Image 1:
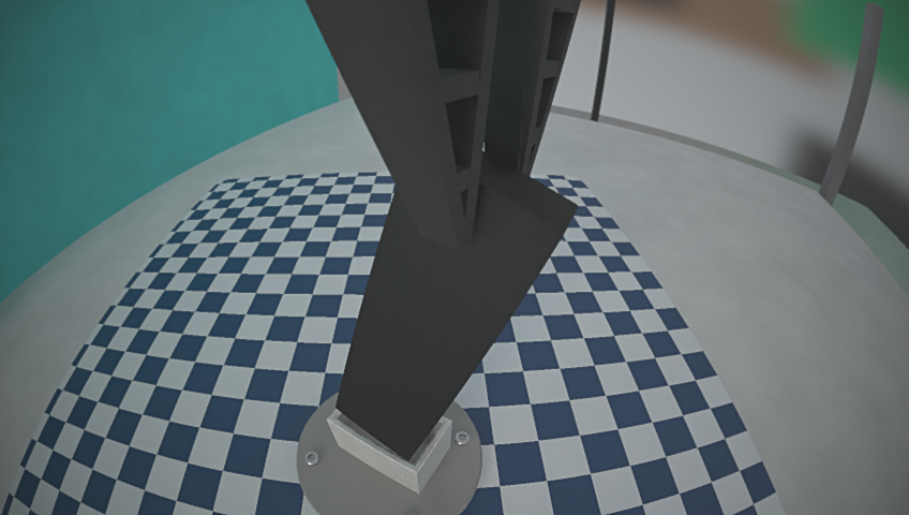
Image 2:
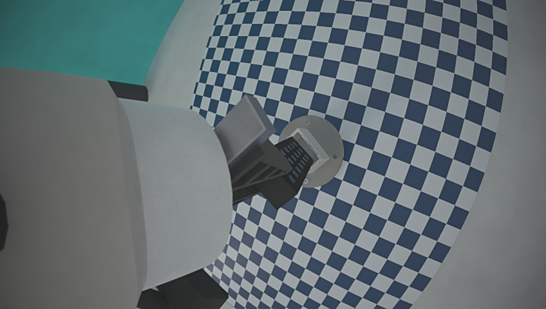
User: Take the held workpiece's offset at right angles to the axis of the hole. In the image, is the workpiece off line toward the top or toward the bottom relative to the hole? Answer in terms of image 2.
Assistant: Toward the bottom

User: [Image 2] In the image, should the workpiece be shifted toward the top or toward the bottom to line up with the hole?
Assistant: Toward the top

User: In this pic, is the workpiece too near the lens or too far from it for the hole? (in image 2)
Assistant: Too far

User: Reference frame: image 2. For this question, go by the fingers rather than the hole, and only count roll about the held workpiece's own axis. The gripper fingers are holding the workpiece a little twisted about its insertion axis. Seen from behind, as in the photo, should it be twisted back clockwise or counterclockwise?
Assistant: Clockwise

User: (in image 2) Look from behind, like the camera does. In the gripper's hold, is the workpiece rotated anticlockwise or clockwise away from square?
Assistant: It's rotated anticlockwise by 3.6 degrees.

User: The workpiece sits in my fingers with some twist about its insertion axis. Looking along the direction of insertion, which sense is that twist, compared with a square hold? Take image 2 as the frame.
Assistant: Counterclockwise

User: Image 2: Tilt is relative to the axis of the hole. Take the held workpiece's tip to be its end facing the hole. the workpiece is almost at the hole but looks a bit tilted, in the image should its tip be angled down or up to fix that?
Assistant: its tip should be angled down.

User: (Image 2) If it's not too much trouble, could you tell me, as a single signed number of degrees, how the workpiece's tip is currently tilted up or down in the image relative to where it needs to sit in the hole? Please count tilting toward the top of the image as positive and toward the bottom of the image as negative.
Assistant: +8.6°

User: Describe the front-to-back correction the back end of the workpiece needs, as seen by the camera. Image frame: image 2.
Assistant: Leaning away from the camera
